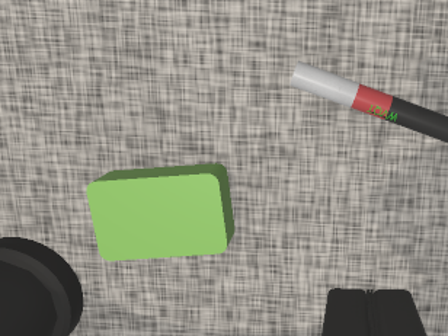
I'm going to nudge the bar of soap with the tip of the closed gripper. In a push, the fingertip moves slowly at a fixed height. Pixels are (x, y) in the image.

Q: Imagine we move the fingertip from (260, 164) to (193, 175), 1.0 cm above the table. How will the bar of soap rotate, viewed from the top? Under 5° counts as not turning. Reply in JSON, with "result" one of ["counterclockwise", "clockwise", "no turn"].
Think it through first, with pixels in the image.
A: In the image, it goes mostly left.
The center of mass is at (164, 211).
The push's line passes above the center of mass.
Pushing left, above the center of mass, turns it counterclockwise.
Answer: {"result": "counterclockwise"}
